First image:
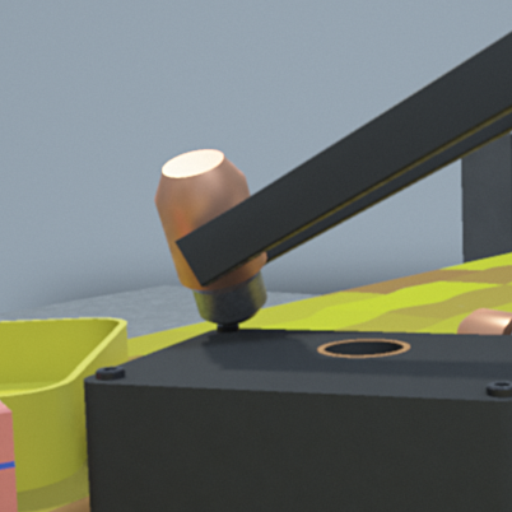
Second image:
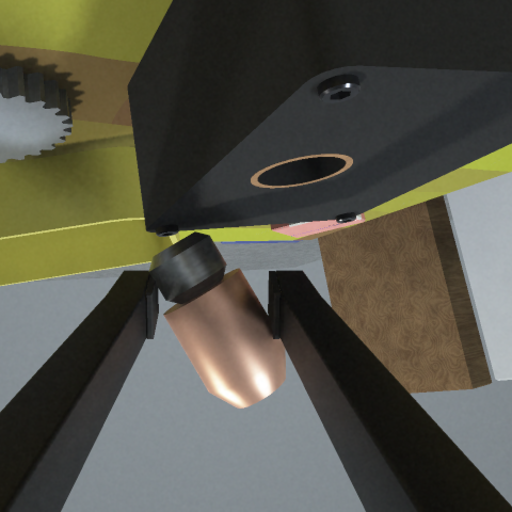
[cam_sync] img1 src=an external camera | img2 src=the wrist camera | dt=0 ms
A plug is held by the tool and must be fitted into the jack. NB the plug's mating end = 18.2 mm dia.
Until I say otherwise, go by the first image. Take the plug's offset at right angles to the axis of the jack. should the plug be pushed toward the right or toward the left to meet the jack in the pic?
toward the right

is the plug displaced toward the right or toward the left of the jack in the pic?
toward the left

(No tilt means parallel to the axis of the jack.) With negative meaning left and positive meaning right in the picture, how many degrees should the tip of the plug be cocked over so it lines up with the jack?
-11°

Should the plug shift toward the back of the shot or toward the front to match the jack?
Toward the front

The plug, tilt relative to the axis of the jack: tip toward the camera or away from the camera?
away

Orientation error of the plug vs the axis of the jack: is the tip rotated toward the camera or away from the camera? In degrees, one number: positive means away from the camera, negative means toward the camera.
22
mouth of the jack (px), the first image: (363, 348)
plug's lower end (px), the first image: (235, 312)
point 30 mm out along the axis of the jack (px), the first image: (360, 221)
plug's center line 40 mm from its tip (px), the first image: (196, 175)
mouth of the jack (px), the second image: (301, 171)
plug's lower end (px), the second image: (174, 244)
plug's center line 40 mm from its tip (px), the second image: (253, 379)
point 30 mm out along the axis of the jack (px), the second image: (330, 313)
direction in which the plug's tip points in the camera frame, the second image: [-0.51, -0.86, 0.05]
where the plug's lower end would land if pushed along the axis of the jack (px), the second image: (171, 224)
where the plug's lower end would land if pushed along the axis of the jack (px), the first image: (236, 331)

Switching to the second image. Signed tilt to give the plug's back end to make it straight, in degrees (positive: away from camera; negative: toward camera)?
-13°

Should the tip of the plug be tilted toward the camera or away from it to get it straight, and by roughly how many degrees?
Away from the camera, 13°
